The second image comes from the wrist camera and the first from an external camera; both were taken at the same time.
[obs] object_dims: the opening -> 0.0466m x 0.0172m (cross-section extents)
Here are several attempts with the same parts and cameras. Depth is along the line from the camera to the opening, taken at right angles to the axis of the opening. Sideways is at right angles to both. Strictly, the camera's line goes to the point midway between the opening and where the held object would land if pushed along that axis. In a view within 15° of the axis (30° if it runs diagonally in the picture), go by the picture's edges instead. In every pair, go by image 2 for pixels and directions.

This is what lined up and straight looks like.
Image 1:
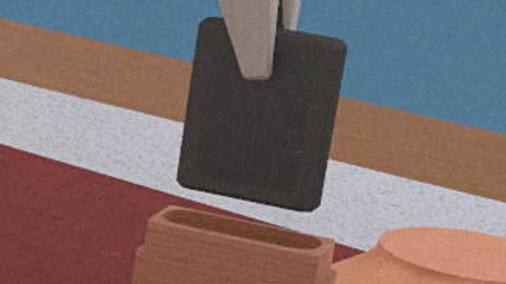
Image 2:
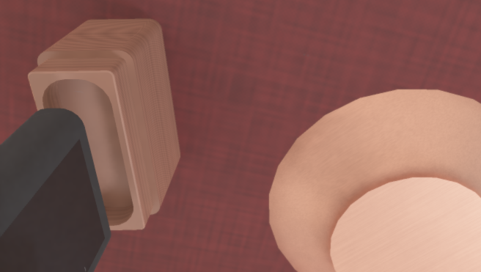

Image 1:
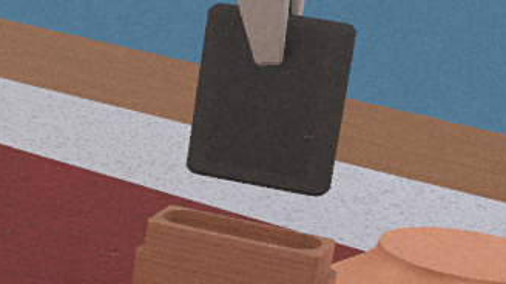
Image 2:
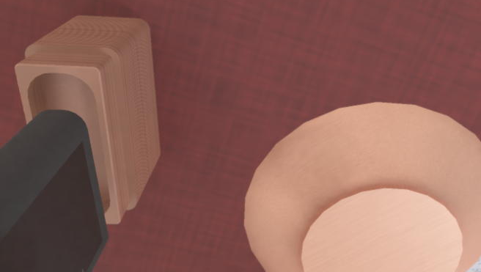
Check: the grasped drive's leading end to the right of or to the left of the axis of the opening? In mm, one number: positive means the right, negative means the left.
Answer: 5
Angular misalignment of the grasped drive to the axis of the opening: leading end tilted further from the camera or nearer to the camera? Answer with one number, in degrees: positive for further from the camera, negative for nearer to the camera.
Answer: 0
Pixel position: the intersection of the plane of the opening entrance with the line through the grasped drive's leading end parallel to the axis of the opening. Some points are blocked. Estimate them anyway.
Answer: (95, 154)

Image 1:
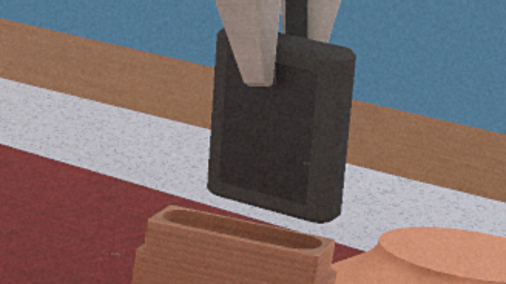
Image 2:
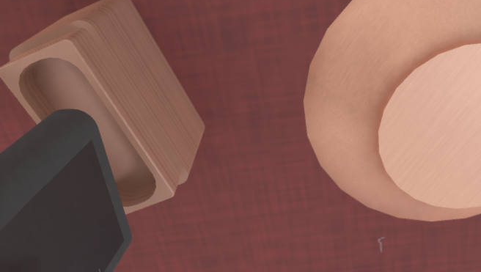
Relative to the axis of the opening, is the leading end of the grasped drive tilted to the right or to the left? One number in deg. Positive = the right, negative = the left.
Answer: 6
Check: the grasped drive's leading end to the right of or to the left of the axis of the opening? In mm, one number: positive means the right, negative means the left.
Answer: 7
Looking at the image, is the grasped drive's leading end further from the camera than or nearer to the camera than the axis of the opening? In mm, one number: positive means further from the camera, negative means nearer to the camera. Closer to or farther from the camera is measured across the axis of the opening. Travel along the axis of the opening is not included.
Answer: 4
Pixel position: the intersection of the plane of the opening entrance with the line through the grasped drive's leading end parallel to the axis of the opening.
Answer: (107, 161)

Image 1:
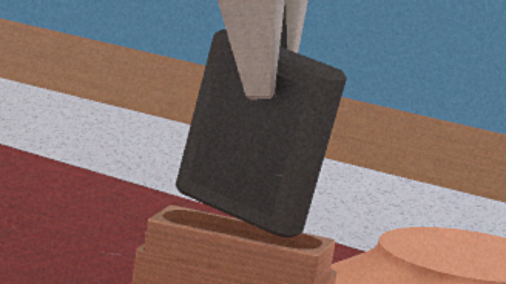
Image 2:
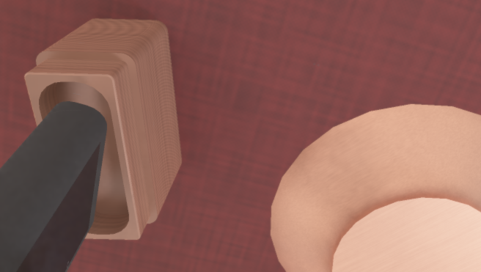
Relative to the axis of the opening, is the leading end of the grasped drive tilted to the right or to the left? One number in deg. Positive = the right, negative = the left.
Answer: -4
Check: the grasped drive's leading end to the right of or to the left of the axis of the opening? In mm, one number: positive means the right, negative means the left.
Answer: -1
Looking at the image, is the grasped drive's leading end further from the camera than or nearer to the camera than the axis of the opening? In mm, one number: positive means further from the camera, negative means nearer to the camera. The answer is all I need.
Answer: -2
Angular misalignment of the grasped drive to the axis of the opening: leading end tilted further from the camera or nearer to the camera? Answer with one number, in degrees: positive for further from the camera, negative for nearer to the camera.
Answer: -5
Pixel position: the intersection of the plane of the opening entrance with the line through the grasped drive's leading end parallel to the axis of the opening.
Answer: (84, 157)
